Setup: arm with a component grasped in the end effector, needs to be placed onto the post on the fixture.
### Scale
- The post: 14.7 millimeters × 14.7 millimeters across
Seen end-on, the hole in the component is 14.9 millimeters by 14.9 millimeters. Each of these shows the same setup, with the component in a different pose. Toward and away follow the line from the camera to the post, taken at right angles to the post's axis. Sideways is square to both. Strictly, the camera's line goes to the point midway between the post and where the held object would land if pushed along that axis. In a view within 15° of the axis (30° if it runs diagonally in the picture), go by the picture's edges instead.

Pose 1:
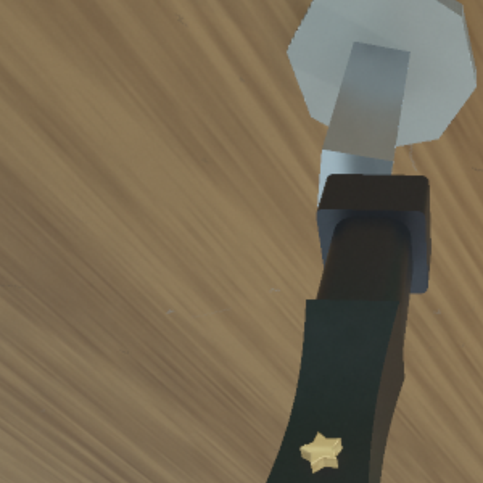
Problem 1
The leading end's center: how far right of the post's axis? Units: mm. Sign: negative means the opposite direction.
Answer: 7
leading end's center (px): [381, 215]

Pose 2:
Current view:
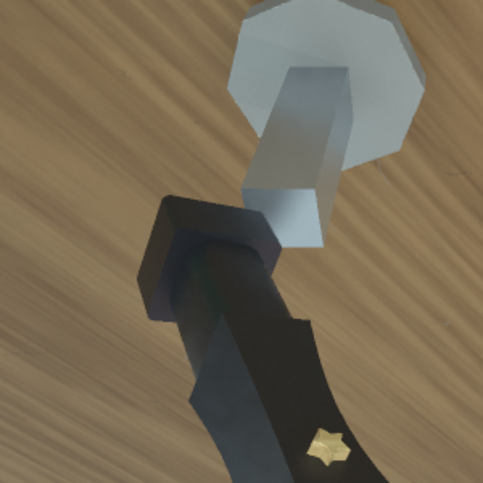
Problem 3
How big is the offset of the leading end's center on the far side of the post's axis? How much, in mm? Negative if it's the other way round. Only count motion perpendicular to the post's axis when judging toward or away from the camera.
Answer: 7
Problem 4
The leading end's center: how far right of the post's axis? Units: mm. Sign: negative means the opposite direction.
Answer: -13
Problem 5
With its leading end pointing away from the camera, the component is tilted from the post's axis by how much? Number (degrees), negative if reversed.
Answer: 15
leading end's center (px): [201, 246]

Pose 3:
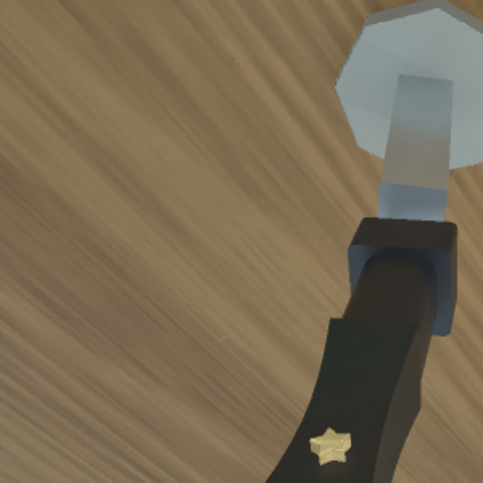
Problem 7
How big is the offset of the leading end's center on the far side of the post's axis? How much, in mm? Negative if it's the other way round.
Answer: 3
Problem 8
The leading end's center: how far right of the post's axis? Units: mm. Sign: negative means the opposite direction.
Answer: 1
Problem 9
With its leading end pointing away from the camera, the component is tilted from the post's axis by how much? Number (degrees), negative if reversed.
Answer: 8
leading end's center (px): [410, 261]

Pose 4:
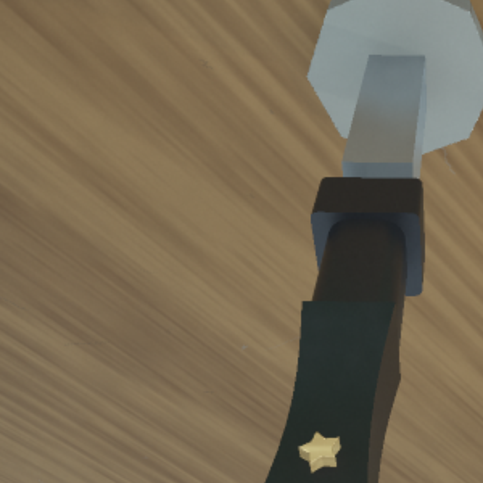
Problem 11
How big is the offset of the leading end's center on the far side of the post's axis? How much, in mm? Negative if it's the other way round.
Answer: 0
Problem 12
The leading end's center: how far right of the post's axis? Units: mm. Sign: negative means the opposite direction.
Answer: 0
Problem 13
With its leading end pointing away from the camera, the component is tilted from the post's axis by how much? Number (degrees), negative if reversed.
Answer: 0
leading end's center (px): [374, 218]

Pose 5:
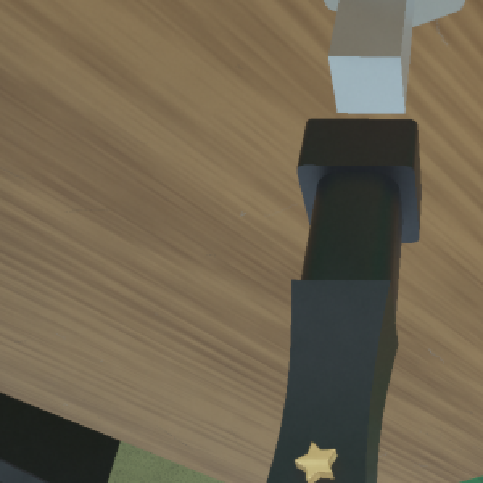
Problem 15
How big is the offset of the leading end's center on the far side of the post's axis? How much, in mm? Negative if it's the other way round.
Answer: -3
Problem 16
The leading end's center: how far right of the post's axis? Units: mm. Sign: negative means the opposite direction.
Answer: 2
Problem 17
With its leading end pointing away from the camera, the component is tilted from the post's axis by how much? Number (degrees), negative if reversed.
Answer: 0
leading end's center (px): [366, 158]

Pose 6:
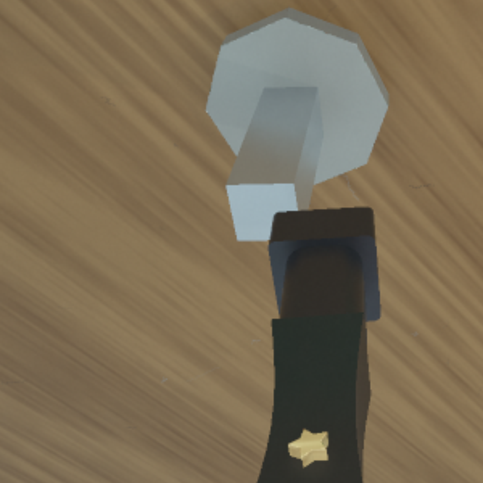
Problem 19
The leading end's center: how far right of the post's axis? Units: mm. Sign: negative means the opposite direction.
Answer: 15
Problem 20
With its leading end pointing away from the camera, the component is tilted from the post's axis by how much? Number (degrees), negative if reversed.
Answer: 4
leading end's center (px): [328, 251]

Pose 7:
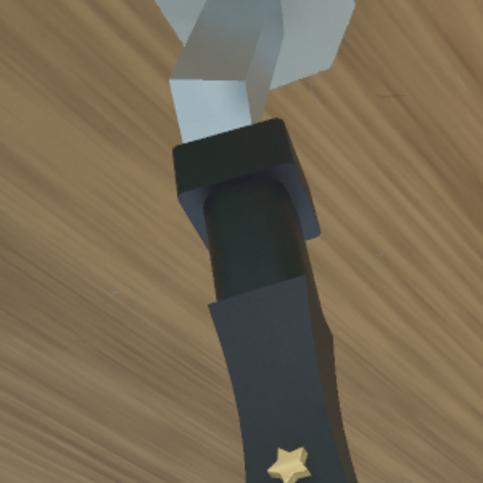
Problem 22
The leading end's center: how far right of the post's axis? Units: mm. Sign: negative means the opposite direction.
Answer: 9
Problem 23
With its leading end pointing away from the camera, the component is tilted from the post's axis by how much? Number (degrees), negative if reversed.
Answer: -3
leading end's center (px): [244, 170]

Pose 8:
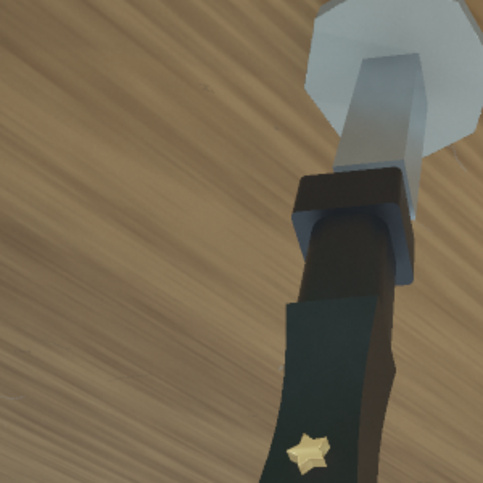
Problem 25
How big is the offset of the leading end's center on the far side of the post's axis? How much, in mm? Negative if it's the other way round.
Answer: 1
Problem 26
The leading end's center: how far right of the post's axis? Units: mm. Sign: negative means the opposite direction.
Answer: -2
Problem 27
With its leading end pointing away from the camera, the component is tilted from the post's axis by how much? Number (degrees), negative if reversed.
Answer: -2
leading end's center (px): [359, 212]
